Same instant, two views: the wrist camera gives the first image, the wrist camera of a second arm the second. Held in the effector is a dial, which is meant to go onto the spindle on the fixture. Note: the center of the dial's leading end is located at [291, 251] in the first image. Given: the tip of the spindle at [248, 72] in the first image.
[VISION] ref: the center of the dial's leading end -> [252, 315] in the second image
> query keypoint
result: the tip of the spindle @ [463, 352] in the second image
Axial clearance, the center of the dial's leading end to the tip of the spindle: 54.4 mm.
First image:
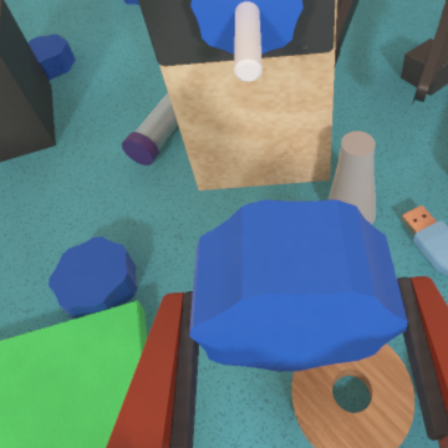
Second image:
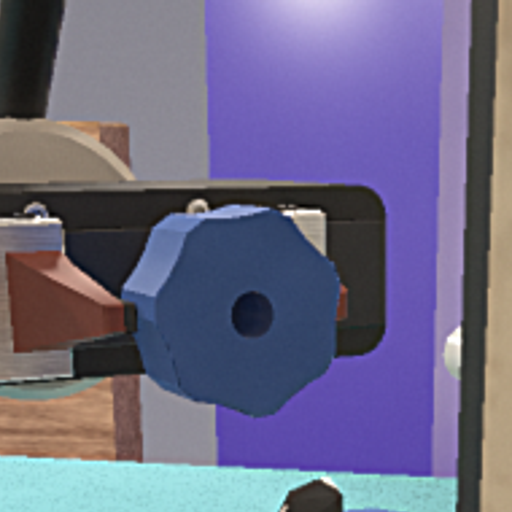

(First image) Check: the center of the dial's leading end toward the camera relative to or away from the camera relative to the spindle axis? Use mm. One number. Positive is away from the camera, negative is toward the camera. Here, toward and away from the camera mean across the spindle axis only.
0
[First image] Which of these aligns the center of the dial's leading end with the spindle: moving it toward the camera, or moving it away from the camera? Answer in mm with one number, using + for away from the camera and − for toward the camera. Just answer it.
0
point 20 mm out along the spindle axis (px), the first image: [249, 125]
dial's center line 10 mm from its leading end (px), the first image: [295, 303]
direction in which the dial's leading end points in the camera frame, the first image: [-0.05, -0.74, 0.68]
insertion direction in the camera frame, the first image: [-0.05, -0.74, 0.68]
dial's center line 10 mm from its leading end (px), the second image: [228, 309]
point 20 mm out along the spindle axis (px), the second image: [392, 336]
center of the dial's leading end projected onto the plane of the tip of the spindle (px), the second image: [416, 355]
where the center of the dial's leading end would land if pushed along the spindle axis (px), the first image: [276, 70]
